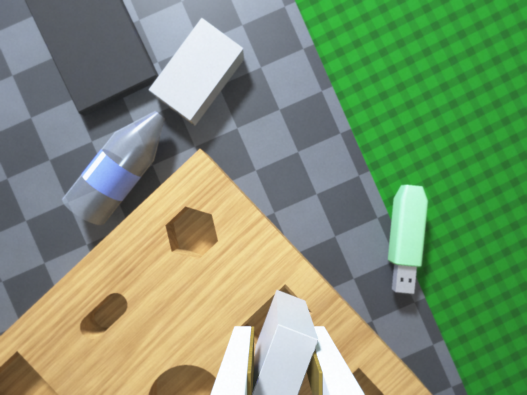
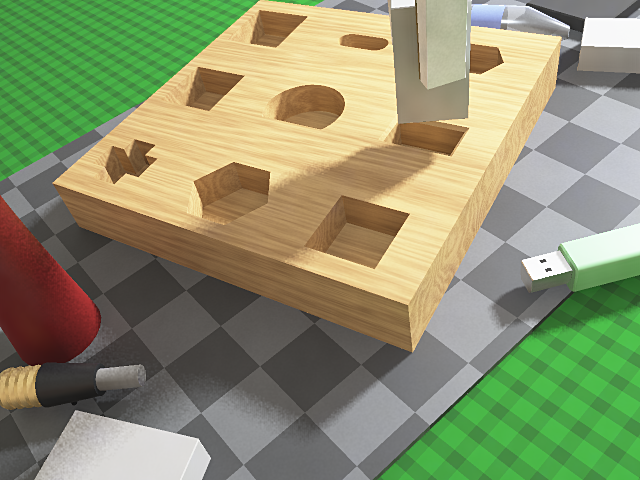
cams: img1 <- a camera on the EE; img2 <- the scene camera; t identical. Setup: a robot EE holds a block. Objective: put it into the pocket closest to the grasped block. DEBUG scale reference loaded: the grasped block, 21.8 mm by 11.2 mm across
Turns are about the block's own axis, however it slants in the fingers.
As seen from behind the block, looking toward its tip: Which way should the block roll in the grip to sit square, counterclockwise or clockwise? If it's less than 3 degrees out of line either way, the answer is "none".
counterclockwise

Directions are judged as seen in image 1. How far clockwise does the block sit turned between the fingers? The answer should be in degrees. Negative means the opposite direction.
21

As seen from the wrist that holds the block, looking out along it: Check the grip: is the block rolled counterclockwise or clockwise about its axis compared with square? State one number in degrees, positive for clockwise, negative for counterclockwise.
21

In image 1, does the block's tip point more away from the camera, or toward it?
away

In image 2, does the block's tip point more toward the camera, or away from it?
away
